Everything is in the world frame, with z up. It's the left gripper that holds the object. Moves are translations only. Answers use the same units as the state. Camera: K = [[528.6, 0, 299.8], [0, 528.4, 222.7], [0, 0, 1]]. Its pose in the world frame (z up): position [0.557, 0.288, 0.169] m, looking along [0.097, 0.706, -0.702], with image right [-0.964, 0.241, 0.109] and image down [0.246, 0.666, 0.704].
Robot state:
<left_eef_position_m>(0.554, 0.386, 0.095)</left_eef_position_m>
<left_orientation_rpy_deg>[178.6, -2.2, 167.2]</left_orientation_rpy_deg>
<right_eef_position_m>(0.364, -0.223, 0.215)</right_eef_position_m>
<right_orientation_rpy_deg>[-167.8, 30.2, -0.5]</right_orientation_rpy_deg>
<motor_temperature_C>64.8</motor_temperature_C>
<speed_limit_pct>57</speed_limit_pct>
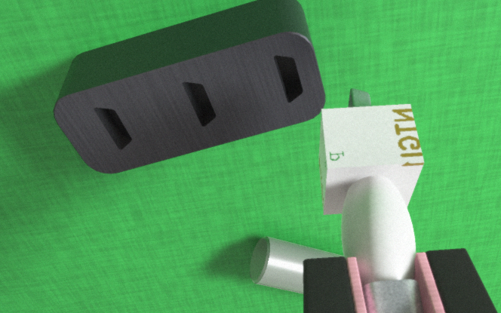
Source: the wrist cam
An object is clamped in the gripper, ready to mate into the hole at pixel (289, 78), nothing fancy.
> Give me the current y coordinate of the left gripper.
0.386
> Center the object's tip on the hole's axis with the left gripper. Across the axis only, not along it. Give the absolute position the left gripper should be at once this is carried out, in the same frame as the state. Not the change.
(0.570, 0.386, 0.095)
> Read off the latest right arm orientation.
[-167.8, 30.2, -0.5]
